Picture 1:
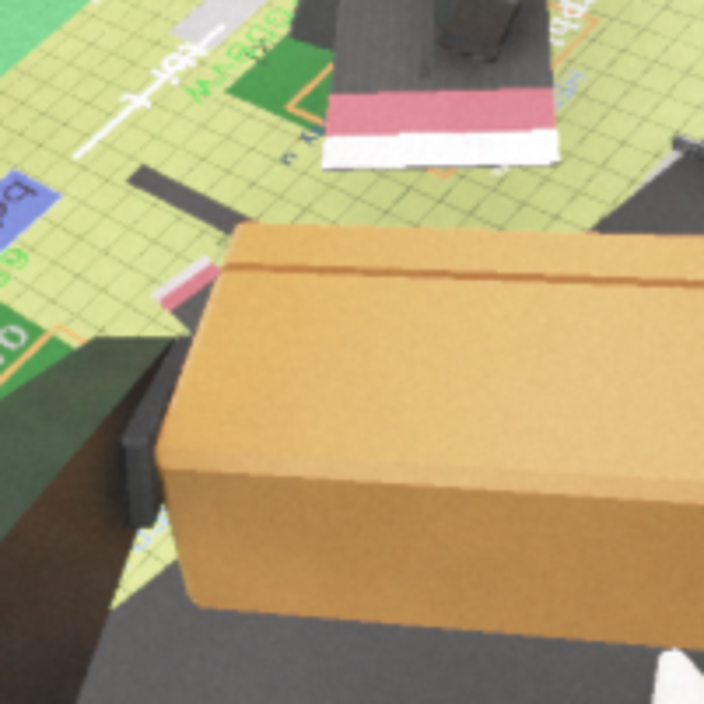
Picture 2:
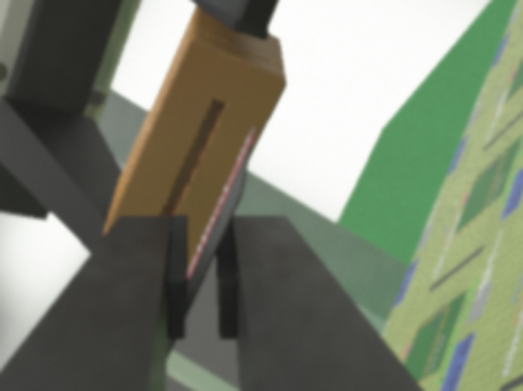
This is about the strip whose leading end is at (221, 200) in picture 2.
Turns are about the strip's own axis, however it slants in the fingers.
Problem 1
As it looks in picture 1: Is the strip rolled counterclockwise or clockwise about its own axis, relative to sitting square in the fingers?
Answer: Counterclockwise

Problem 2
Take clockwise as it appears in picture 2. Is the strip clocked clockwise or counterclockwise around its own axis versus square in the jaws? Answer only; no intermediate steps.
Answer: Clockwise

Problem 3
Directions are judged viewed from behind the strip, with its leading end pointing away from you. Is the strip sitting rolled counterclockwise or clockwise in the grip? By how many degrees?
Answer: 23° clockwise

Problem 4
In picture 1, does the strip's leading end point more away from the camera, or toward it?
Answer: Toward
